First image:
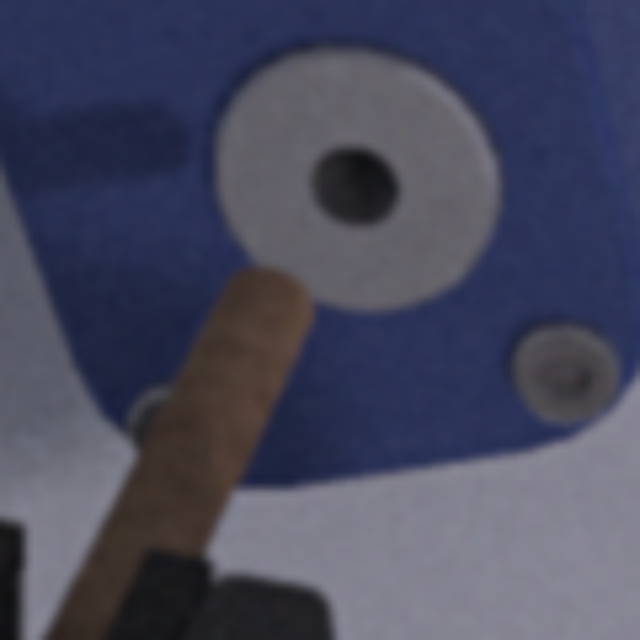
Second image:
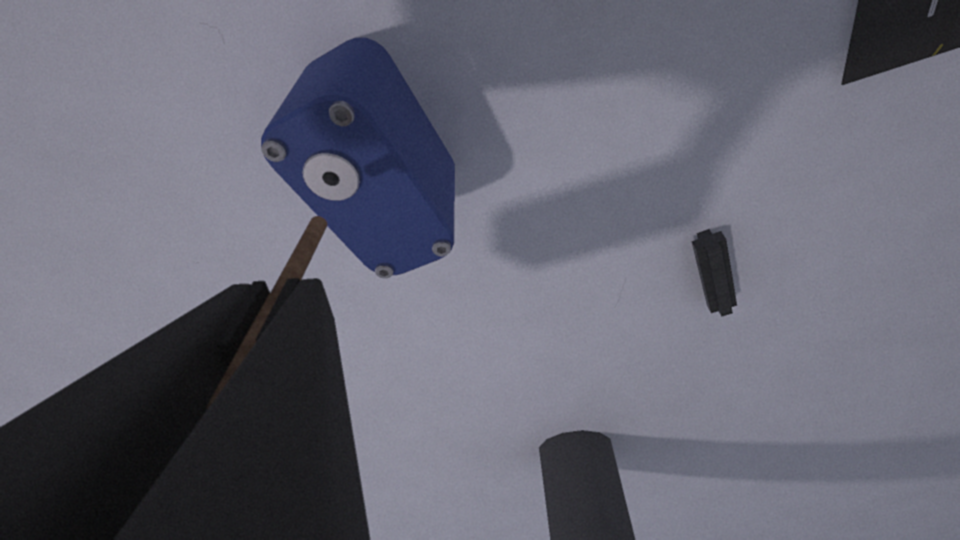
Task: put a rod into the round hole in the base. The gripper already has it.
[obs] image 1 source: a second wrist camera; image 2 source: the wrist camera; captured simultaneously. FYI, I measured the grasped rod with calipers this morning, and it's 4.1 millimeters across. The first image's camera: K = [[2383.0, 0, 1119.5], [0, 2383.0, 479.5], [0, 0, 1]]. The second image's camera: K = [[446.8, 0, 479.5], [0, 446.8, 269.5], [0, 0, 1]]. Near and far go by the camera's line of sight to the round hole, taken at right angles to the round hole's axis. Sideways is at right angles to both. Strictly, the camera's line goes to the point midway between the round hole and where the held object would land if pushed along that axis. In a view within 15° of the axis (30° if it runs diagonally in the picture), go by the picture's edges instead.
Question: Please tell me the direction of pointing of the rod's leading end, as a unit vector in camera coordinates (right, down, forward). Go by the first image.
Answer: [-0.04, -0.58, 0.81]
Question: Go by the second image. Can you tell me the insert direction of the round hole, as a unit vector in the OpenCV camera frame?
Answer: [-0.03, -0.70, 0.71]
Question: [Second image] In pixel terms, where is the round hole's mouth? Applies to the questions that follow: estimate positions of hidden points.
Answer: (330, 178)
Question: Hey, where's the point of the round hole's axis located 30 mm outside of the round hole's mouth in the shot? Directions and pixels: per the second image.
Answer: (303, 253)
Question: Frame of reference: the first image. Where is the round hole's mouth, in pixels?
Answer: (355, 186)
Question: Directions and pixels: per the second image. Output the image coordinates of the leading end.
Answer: (319, 222)
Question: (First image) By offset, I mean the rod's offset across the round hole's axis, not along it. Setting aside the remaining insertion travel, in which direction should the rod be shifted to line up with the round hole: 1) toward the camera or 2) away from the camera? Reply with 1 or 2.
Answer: 2
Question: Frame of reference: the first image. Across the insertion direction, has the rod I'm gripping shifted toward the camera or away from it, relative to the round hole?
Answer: It has shifted toward the camera.
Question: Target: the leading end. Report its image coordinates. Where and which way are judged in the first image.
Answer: (271, 297)
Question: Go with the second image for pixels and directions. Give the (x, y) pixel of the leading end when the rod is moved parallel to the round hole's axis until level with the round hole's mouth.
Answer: (334, 181)
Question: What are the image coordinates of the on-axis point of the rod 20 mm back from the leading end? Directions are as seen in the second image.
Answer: (294, 269)
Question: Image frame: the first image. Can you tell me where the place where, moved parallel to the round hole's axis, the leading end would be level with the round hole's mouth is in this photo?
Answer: (346, 168)
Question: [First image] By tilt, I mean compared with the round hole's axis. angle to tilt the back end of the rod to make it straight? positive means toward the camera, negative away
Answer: +9°
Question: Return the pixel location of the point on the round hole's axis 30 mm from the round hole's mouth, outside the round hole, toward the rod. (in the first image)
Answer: (218, 431)
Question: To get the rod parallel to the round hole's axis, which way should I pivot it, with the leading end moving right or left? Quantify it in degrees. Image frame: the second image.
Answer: left, 4 degrees
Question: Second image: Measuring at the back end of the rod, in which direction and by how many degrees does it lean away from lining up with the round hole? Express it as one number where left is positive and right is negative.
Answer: +4°
